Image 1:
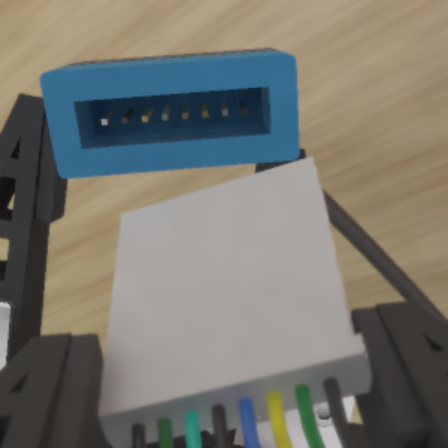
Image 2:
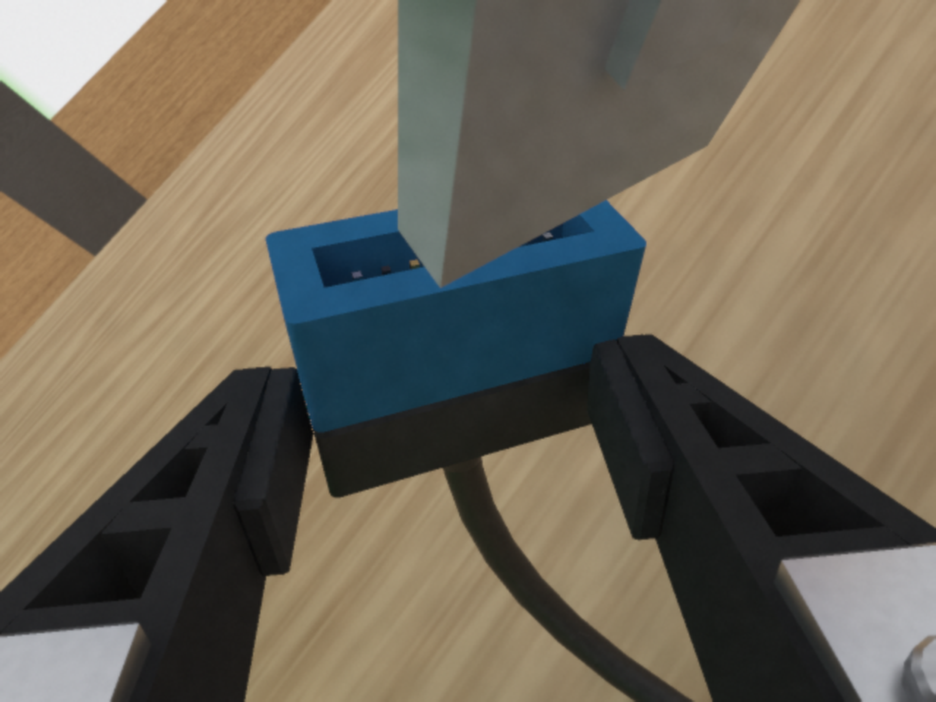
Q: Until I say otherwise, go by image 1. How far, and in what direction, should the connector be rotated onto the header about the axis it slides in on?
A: 15 degrees clockwise
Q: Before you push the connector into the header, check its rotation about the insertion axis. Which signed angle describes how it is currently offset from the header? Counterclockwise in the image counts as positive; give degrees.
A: +15°
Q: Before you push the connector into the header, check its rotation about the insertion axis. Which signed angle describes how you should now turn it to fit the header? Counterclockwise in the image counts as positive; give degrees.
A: -15°
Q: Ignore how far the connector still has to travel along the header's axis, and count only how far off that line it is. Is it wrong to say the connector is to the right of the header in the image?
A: No
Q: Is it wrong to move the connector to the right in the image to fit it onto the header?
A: Yes
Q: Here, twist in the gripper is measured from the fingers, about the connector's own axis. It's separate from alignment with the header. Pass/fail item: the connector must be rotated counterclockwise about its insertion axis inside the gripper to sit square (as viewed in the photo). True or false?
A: False
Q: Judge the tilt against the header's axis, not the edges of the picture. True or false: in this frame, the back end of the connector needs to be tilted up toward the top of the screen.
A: True
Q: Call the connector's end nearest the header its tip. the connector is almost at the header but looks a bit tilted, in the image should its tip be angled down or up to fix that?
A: its tip should be angled down.
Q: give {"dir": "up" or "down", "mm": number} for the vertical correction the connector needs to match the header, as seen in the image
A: {"dir": "up", "mm": 8.3}
